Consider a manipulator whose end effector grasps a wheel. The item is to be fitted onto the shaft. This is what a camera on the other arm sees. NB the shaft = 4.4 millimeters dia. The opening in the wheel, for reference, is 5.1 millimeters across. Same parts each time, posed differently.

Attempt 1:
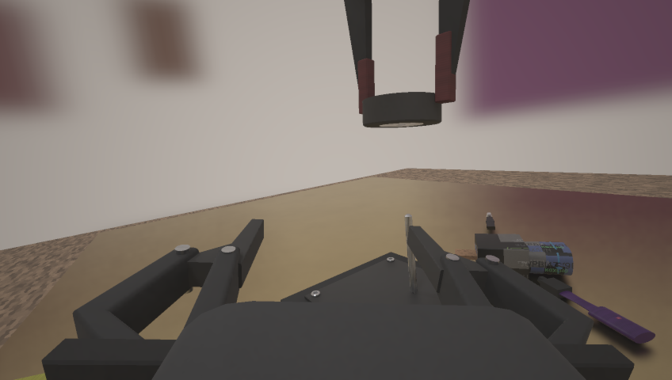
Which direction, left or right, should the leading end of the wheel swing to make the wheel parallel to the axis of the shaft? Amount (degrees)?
4 degrees right

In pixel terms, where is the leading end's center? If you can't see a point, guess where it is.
(401, 124)

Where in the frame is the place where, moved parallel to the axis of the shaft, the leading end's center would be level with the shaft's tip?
(408, 214)

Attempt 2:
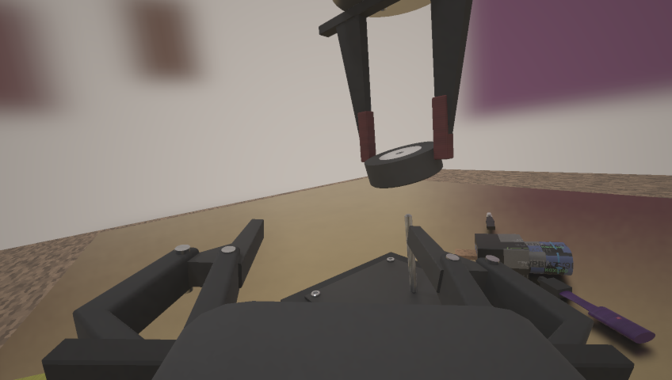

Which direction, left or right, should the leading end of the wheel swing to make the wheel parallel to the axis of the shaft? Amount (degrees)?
10 degrees left

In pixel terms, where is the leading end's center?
(405, 175)

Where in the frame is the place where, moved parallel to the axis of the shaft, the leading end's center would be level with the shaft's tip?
(408, 212)

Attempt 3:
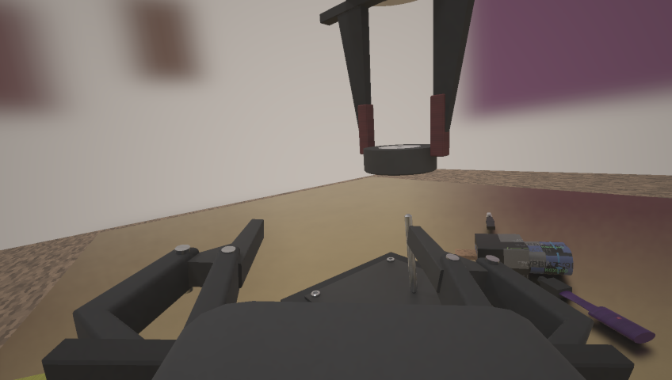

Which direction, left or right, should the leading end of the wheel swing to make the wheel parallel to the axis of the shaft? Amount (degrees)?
3 degrees right

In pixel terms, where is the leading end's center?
(399, 169)

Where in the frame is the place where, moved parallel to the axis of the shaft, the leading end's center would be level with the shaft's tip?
(403, 211)

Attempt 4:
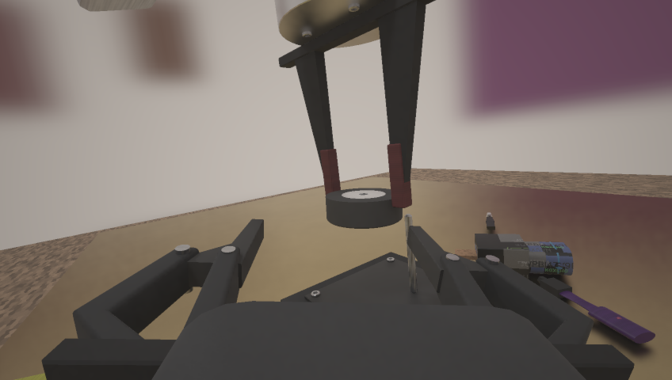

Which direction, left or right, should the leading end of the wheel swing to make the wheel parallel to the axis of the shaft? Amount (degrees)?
4 degrees right

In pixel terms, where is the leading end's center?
(364, 217)

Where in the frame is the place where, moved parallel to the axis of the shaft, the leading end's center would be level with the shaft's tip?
(364, 221)

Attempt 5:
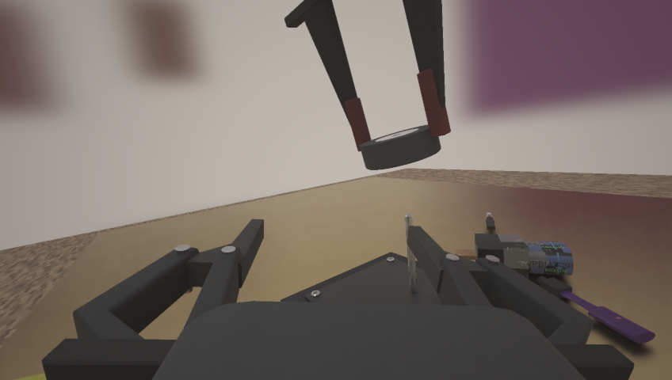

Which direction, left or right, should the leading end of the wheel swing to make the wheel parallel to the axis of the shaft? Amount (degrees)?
9 degrees left

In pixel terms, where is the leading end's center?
(402, 158)

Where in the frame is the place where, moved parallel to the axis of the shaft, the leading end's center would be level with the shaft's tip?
(406, 214)

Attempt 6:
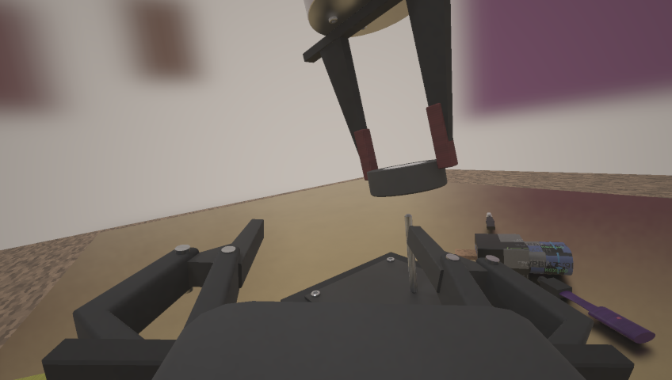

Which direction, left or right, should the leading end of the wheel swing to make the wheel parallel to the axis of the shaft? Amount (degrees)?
5 degrees left

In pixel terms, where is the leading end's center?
(408, 189)

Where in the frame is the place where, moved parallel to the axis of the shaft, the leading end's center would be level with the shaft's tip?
(410, 215)

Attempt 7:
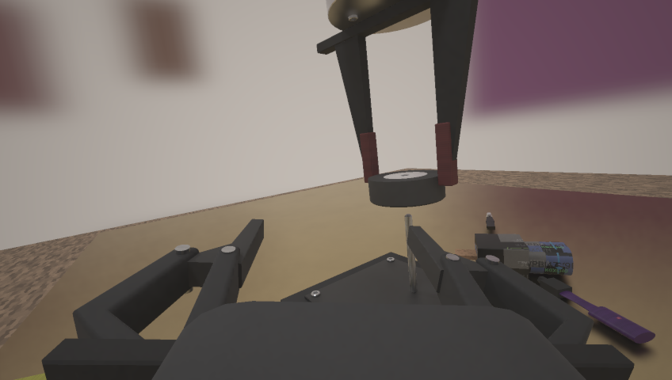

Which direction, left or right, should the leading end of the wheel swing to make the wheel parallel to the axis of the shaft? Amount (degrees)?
0 degrees

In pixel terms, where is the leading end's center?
(406, 198)

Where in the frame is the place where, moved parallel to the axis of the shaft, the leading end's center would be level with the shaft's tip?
(408, 214)

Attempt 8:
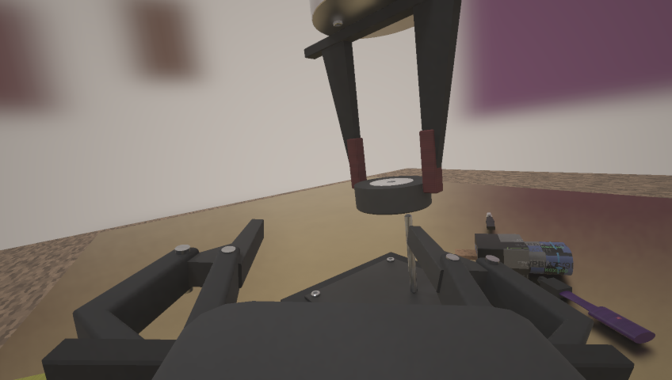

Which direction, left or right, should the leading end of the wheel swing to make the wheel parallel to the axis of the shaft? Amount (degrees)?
0 degrees

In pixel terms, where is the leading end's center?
(393, 205)

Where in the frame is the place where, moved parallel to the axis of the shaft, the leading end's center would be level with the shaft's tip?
(394, 216)
